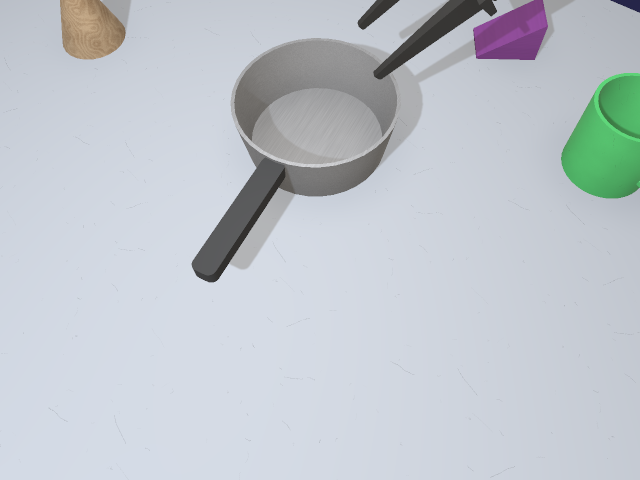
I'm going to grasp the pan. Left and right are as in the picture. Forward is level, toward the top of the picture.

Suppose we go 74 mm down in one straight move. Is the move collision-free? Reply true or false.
false
